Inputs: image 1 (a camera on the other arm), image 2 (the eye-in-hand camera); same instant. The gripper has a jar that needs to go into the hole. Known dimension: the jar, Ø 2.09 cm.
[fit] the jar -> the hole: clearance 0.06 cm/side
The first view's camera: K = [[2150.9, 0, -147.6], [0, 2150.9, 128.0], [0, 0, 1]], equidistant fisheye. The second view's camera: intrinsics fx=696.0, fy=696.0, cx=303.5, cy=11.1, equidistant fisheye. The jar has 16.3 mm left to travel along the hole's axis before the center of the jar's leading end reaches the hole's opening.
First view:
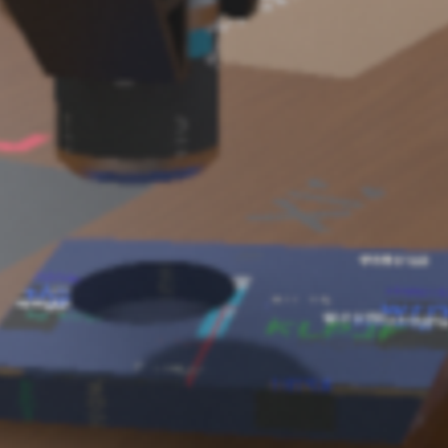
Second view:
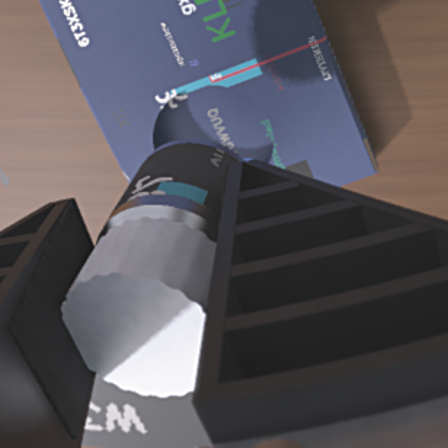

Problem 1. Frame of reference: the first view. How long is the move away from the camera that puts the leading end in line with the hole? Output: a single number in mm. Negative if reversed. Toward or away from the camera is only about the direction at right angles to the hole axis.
-1

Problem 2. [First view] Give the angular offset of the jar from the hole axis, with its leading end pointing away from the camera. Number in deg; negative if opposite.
-6

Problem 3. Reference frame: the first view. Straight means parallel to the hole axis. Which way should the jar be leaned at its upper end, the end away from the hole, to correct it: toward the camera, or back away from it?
Toward the camera
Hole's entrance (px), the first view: (152, 291)
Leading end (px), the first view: (138, 169)
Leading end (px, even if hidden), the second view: (202, 191)
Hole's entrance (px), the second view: (212, 142)
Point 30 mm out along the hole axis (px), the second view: (192, 229)
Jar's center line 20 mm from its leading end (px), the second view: (171, 264)
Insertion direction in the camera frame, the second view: [-0.02, -0.24, 0.97]
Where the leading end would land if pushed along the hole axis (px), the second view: (212, 149)
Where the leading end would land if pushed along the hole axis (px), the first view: (144, 289)

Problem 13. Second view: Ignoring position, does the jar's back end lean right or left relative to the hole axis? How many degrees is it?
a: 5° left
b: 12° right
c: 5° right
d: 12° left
a

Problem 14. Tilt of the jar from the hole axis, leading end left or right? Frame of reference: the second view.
Right
